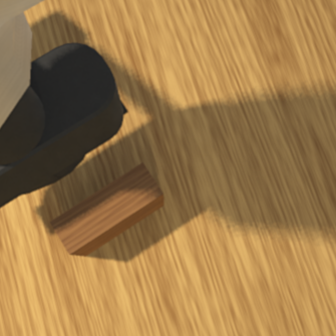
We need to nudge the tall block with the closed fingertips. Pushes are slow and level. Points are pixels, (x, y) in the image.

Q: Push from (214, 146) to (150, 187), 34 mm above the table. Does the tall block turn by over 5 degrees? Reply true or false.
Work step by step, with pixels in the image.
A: In the image, it goes mostly left.
The center of mass is at (112, 212).
The push's line passes through the center of mass.
Pushing left, through the center of mass, slides it with almost no turn.
Answer: false
